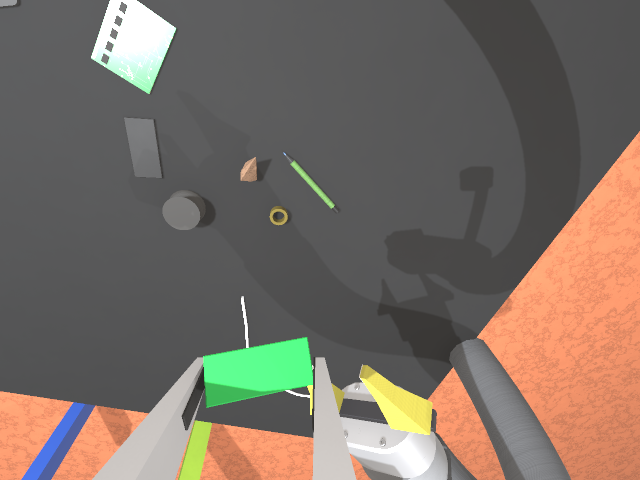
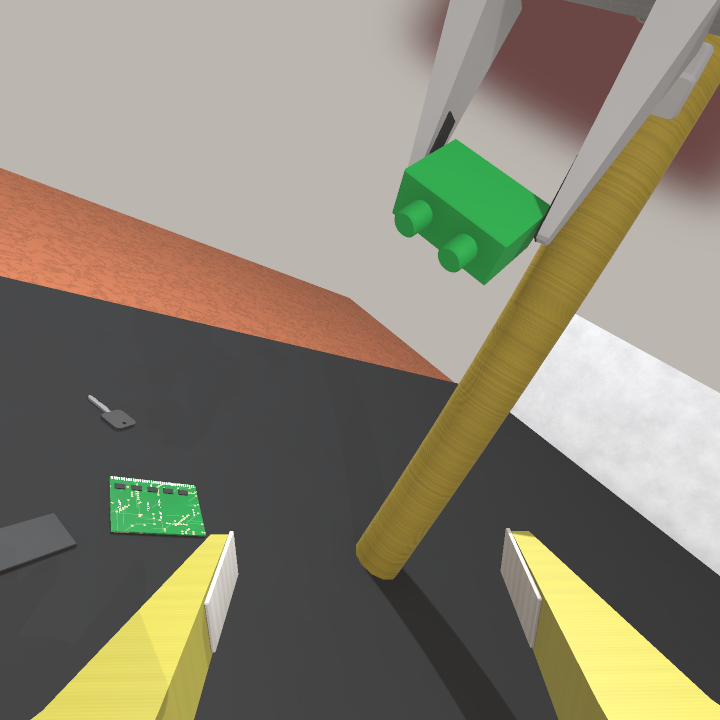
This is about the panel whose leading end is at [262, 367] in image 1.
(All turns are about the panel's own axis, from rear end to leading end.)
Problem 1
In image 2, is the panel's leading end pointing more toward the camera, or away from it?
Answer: Toward

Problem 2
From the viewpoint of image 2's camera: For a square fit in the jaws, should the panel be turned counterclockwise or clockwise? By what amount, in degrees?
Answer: 10 deg counterclockwise

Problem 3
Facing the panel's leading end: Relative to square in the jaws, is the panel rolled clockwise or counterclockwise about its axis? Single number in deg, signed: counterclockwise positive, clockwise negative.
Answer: -10

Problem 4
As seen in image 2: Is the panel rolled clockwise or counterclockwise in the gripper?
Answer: Clockwise

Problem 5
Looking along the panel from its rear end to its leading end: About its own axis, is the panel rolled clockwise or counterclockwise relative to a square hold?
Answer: Counterclockwise
